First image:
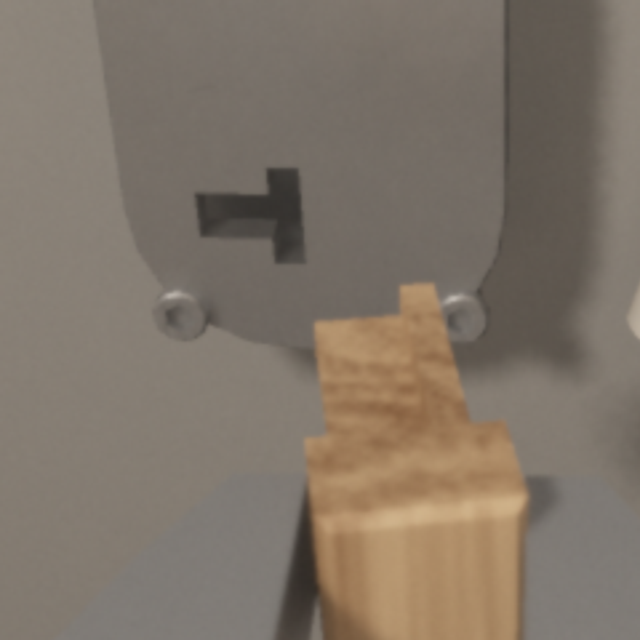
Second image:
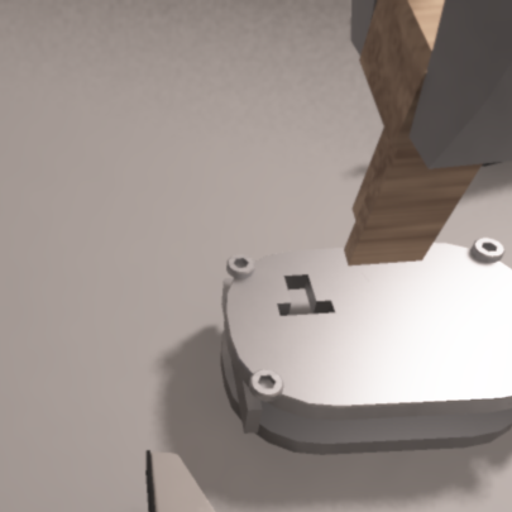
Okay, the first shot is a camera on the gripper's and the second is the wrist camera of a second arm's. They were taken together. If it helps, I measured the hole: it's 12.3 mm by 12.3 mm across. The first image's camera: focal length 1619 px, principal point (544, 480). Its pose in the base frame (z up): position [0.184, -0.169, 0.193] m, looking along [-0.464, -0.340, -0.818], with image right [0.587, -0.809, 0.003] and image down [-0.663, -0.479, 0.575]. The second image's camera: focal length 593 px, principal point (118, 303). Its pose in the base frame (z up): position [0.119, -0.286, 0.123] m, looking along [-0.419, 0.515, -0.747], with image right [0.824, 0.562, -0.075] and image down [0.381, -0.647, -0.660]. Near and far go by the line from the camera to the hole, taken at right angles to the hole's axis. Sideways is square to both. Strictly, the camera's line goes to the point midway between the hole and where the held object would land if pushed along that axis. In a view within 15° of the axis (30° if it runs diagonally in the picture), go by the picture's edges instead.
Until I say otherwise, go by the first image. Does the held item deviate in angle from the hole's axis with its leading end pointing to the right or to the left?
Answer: left
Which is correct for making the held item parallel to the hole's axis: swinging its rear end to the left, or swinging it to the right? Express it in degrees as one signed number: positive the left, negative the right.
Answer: 10.1
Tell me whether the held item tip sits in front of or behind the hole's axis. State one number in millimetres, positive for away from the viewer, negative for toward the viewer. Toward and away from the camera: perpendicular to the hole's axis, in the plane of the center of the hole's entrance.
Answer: -8.0
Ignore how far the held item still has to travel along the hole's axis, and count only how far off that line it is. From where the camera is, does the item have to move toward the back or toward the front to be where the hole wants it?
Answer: back
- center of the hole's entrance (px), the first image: (250, 216)
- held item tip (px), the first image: (375, 340)
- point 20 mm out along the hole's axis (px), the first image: (223, 298)
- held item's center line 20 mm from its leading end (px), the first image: (397, 453)
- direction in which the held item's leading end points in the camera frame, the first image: [-0.18, -0.57, 0.80]
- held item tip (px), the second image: (375, 234)
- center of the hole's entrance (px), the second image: (301, 294)
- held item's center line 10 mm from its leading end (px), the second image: (394, 194)
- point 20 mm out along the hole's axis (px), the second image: (316, 228)
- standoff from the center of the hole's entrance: 34.1 mm
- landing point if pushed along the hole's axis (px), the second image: (335, 355)
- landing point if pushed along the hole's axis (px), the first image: (399, 192)
